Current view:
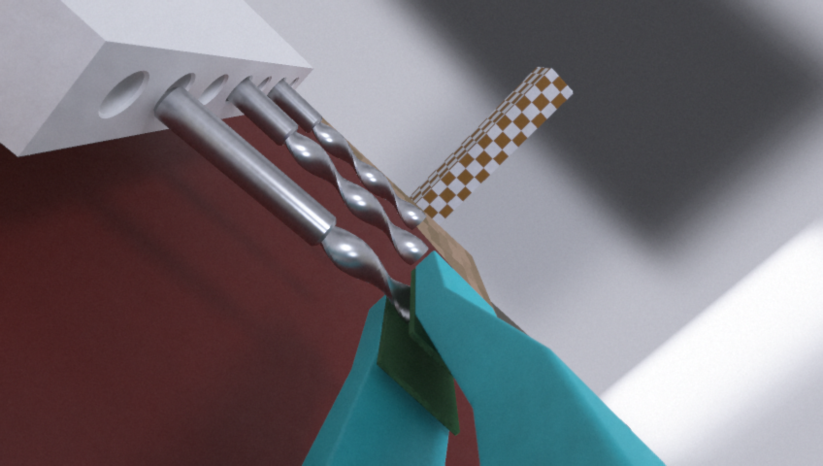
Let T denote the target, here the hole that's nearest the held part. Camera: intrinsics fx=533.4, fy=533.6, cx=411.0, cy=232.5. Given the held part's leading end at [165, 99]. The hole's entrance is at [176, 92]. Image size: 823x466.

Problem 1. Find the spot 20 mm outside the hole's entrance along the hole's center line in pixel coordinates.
[245, 154]

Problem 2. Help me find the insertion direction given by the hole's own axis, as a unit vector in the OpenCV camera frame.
[-0.72, -0.67, -0.18]

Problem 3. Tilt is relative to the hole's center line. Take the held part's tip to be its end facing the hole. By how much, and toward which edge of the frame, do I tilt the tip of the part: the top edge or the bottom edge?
2° toward the top edge

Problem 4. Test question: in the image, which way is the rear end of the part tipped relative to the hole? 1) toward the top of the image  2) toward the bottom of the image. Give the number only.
1

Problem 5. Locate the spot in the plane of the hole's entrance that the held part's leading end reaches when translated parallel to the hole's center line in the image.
[164, 98]

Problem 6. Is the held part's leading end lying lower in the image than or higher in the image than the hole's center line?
Lower

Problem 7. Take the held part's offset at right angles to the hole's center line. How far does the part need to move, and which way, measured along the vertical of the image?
2.6 mm toward the top

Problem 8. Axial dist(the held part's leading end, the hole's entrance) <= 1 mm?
Yes

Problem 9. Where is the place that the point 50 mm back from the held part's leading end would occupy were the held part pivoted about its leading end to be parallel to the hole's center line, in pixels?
[336, 251]

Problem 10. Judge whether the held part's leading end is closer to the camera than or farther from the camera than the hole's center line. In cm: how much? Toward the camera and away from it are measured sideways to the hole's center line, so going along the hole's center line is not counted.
Closer, 0.29 cm

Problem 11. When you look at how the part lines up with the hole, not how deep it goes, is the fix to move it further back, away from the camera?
Yes

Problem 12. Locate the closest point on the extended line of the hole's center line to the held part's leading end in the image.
[177, 93]

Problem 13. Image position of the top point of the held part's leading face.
[176, 87]

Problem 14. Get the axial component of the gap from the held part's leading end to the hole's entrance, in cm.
0.03 cm

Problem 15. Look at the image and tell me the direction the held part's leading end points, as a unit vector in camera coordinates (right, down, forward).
[-0.73, -0.64, -0.21]

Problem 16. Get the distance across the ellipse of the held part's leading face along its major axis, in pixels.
33 px

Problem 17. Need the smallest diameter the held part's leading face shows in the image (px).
9 px
